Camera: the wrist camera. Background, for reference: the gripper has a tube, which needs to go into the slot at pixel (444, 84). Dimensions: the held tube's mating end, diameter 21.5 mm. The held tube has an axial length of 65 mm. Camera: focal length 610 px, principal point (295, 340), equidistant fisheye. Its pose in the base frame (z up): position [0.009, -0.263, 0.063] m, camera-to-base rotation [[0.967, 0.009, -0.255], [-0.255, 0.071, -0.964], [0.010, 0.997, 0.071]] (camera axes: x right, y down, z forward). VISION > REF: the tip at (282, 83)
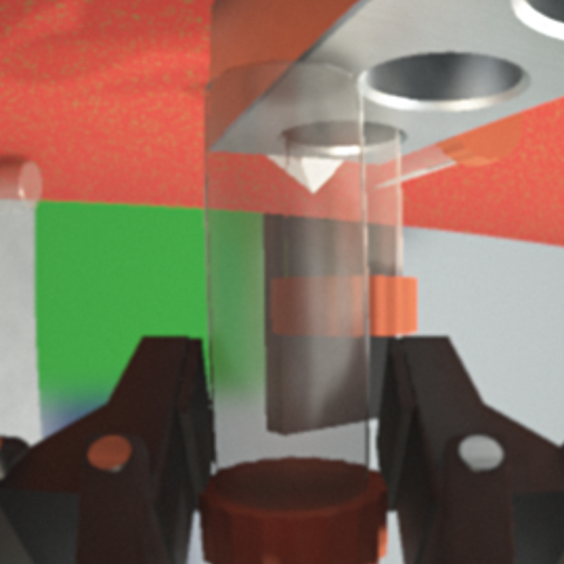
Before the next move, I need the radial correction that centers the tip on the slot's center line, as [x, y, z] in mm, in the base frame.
[21.8, -5.9, 0.0]
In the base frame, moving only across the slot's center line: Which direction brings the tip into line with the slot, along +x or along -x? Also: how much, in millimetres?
+x, 21.8 mm
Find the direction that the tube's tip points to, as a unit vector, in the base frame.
[-0.01, 0.03, -1.00]
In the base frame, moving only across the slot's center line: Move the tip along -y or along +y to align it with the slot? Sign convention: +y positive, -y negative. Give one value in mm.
-5.9
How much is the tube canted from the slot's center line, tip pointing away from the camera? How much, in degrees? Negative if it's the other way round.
-1
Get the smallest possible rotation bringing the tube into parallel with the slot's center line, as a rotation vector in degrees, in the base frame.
[-2, -1, 0]
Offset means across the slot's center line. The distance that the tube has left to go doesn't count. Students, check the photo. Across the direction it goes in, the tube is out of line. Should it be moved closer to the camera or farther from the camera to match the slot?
Farther
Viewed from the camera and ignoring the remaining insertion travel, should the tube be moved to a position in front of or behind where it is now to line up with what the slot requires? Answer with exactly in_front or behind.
behind
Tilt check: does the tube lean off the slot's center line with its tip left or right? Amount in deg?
Left, 1 degree
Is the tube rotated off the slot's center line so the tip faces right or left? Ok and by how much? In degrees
Left, 1 degree
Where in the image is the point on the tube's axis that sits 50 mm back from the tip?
(291, 447)
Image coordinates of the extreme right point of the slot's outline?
(521, 87)
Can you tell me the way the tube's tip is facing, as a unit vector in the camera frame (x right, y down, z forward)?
[-0.03, -1.00, -0.09]
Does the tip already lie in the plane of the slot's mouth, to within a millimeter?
Yes
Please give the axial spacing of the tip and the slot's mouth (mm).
0.4 mm
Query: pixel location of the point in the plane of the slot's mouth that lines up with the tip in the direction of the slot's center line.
(282, 81)
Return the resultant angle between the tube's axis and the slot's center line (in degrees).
2 degrees
